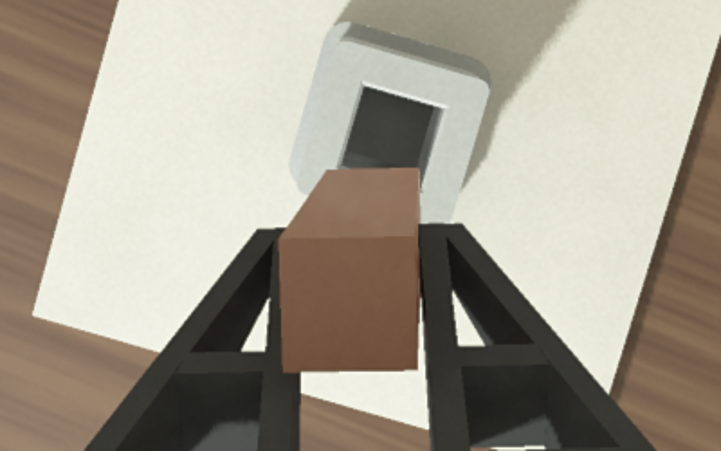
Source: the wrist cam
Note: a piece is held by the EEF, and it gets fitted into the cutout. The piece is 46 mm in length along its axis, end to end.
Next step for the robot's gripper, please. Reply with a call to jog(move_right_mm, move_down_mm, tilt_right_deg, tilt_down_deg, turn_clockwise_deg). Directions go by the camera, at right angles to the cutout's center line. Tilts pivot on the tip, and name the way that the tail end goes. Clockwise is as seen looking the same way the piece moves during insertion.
jog(2.6, -4.1, 3, 1, 18)
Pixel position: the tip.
(374, 214)
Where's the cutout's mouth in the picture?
(392, 137)
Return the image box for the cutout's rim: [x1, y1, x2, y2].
[340, 85, 444, 189]
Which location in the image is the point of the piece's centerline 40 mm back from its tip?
(353, 288)
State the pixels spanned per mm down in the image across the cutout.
8.0
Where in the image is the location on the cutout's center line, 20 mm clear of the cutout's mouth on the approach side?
(396, 154)
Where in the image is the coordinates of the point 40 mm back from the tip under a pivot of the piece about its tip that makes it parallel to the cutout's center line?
(378, 297)
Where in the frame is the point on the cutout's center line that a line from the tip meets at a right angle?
(400, 174)
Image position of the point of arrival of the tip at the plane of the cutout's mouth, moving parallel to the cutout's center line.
(371, 169)
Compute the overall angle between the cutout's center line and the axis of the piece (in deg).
2.8°
